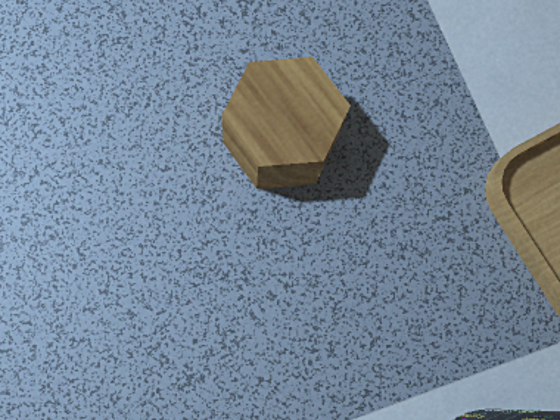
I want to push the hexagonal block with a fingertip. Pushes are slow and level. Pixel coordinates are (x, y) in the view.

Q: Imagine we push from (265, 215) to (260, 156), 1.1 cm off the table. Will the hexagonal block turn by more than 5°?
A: Yes
